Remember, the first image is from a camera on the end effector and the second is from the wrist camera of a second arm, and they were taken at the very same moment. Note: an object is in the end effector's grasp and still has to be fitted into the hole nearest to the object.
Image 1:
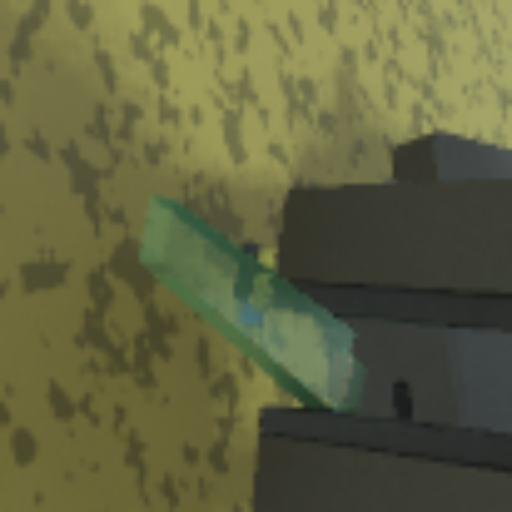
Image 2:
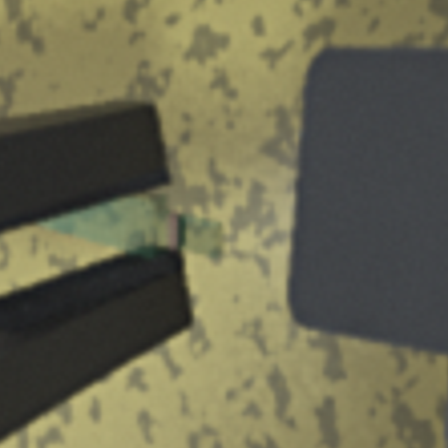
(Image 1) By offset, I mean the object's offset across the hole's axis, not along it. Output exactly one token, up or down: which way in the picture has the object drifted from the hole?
up

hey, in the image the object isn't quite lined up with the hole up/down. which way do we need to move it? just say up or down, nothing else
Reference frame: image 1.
down

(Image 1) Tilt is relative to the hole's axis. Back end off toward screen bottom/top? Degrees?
Toward screen top, 10°

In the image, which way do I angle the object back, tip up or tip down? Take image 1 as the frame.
Tip up

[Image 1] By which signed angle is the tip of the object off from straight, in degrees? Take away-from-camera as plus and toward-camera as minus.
+15°

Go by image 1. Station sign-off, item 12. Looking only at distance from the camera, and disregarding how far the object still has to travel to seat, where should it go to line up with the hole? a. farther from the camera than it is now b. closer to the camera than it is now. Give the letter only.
a

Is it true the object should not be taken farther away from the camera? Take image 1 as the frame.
No
